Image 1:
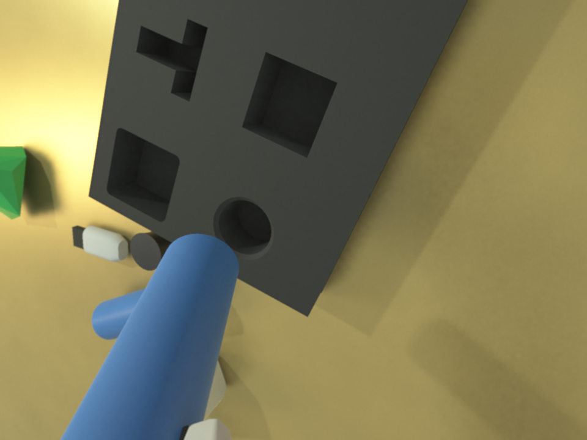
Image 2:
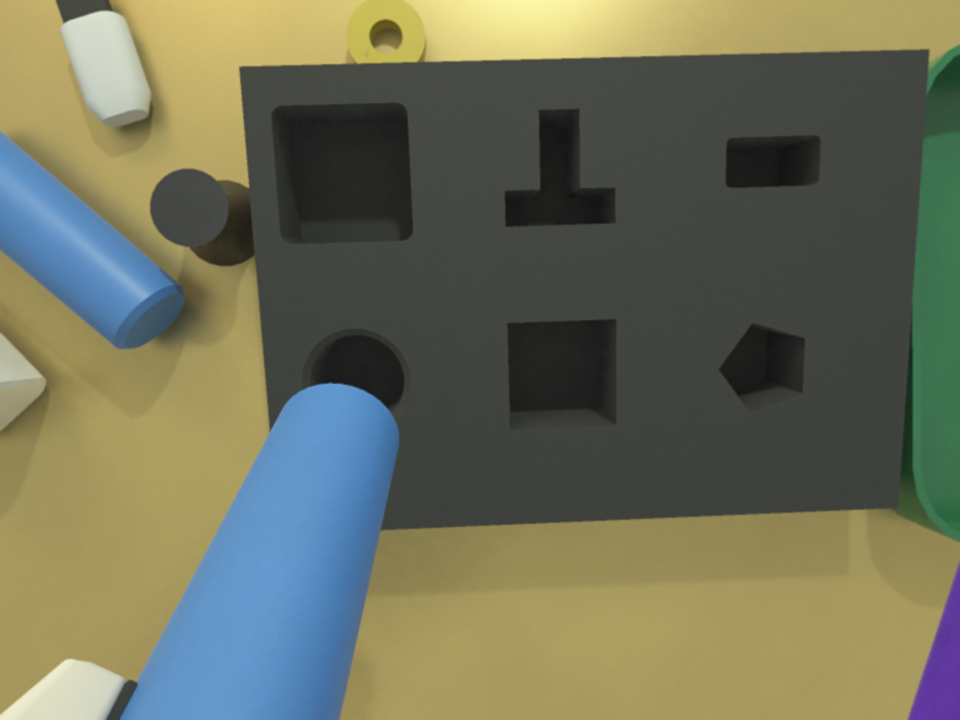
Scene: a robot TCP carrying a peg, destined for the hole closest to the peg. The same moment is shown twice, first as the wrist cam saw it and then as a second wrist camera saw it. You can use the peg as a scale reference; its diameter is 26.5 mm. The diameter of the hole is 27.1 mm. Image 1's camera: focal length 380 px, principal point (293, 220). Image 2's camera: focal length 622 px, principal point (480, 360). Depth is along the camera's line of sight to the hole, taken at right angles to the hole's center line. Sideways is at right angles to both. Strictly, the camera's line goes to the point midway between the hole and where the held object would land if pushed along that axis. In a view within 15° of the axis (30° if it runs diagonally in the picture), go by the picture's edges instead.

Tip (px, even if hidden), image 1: (203, 262)
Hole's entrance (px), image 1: (242, 229)
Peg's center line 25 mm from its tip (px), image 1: (184, 309)
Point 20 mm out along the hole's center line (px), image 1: (221, 244)
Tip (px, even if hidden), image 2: (340, 430)
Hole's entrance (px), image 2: (356, 382)
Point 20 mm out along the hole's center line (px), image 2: (343, 396)
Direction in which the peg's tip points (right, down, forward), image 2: [0.01, -0.48, 0.88]
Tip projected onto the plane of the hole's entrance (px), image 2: (368, 393)
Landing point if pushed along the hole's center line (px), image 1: (250, 226)
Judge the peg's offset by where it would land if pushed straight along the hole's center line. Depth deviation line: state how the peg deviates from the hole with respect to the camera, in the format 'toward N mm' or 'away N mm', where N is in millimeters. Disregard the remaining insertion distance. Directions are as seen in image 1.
toward 4.4 mm
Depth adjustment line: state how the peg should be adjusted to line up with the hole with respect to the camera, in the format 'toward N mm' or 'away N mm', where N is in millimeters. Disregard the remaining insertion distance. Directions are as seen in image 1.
away 4.4 mm
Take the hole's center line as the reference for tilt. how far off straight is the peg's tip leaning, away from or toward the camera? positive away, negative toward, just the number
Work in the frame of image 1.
+7°
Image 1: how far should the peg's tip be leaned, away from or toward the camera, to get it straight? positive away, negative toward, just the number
-7°
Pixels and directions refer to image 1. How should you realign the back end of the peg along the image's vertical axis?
Tilt it up
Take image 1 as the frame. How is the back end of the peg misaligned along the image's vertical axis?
Tilted down
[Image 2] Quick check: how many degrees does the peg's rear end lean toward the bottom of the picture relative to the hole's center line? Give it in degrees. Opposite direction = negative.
20
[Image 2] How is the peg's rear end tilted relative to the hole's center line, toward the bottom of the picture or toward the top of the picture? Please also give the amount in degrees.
20 degrees down
